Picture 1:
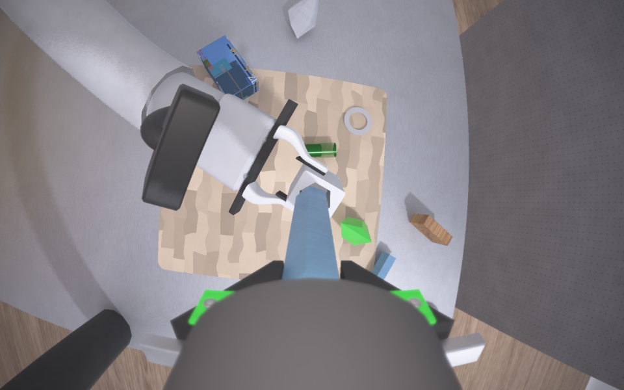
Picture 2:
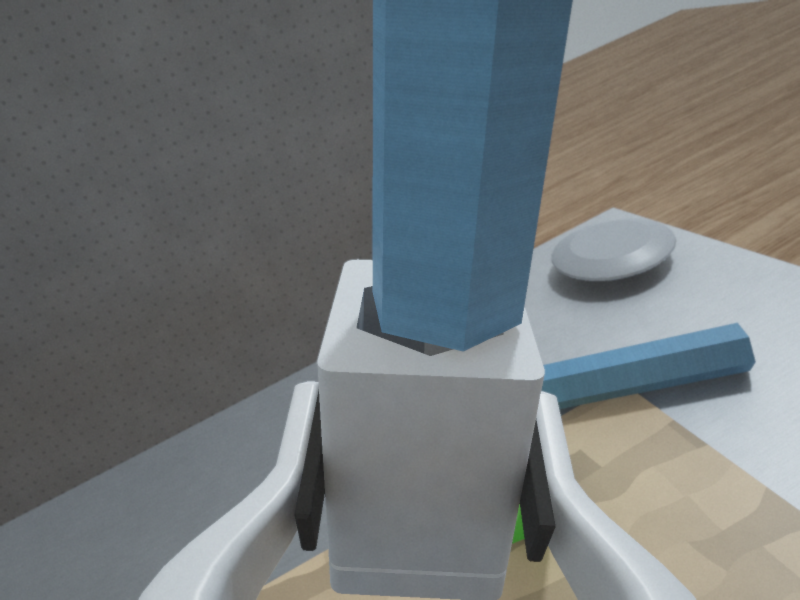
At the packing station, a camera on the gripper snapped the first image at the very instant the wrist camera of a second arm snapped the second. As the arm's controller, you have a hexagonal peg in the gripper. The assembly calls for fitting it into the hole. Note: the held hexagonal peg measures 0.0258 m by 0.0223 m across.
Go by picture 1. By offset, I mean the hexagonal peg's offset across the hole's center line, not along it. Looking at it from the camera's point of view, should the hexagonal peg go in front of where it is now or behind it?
front
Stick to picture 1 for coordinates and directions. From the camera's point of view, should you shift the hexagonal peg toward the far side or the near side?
The near side
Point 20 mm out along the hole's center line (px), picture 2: [436, 195]
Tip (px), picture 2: [443, 306]
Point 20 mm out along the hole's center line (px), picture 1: [315, 208]
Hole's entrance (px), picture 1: [314, 199]
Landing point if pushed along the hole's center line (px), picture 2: [443, 313]
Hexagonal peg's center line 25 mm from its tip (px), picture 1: [312, 213]
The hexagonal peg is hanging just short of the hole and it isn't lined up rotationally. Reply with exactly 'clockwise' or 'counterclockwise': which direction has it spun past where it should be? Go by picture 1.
counterclockwise
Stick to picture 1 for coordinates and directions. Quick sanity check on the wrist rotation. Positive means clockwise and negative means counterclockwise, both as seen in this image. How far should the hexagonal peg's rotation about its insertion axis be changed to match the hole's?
11°
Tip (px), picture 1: [312, 201]
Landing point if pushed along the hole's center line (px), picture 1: [312, 201]
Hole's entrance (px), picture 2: [429, 309]
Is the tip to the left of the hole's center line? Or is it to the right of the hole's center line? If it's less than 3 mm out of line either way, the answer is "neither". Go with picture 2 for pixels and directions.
neither
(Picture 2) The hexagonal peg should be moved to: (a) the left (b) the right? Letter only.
a
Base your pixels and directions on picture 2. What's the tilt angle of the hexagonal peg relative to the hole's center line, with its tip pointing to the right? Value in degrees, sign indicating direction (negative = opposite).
0
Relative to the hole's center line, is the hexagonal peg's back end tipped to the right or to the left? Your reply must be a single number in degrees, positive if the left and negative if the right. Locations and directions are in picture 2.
0
